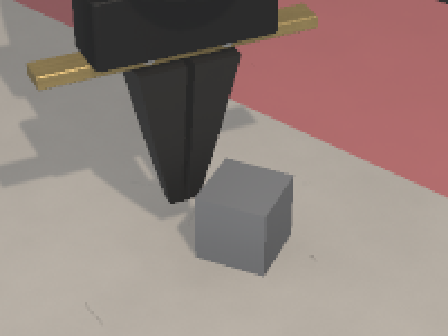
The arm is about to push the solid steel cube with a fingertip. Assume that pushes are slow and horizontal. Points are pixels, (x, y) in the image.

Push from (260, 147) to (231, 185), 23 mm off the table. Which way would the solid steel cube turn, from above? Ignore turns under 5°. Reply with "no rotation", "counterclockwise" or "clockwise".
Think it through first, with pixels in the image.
In the image, it goes mostly down.
The center of mass is at (244, 216). Projected to the push's height, it's at (244, 204).
The push's line passes left of the center of mass.
Pushing down, left of the center of mass, turns it counterclockwise.
Answer: counterclockwise
